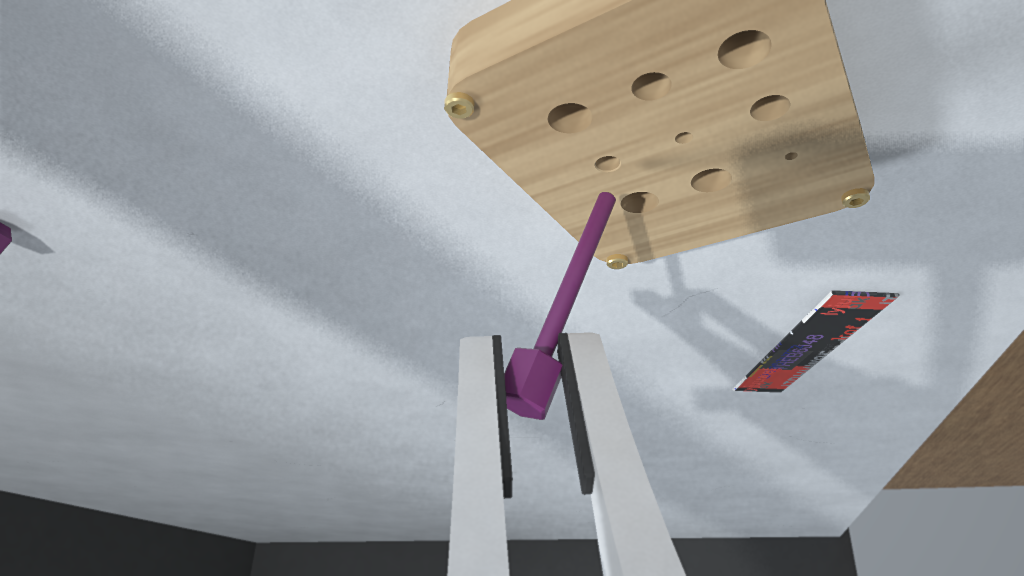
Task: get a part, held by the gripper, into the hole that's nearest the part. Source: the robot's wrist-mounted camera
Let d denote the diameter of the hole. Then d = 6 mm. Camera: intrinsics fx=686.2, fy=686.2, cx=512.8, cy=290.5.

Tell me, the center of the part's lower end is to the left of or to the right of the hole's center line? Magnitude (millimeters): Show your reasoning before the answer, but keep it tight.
Tip at (608, 195), hole at (607, 164)
Gap along the axis ≈ 8.6 mm
Pushed straight in, it lands at (607, 167)
Its miss has a component of 1.0 px to the left
Scale that way ≈ 4.03 px/mm
Offset = 1.0 / 4.03 = 0.2 mm
So: 0.2 mm left
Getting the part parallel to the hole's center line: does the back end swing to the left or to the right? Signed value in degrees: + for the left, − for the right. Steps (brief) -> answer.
Tip at (608, 195)
50 mm back along its center line: (534, 371)
If it were straight, that would be at (616, 390)
The difference has a component of 80.5 px to the left
At about 4.7 px/mm, that's 80.5 / 4.7 = 17.1 mm
Its back end leans asin(17.1 / 50) = 20° that way, so its tip points to the right
So: -20
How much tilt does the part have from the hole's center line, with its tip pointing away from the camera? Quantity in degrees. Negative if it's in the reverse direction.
5
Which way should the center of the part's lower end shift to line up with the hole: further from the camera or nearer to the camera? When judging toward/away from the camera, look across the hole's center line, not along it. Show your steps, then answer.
Tip at (608, 195), hole at (607, 164)
Gap along the axis ≈ 8.6 mm
Pushed straight in, it lands at (607, 167)
Its miss has a component of 2.8 px further from the camera
Scale that way ≈ 2.43 px/mm
Offset = 2.8 / 2.43 = 1.2 mm
So: nearer
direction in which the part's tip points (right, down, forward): [0.38, -0.81, 0.45]
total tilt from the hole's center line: 21°
